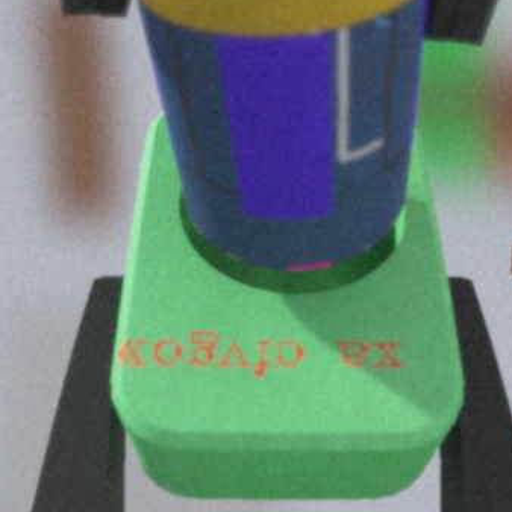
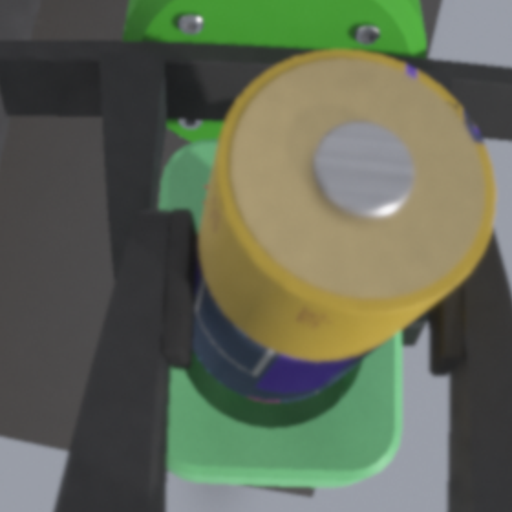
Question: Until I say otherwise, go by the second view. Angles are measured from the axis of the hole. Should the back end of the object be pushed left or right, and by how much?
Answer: Left, 4.8°

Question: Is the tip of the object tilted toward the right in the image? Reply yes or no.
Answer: no

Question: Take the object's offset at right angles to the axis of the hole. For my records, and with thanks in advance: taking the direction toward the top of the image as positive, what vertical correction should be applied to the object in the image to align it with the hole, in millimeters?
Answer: -1.8 mm

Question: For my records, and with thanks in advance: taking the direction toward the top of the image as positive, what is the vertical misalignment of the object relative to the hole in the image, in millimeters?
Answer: +1.8 mm

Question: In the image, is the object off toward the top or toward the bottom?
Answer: Top
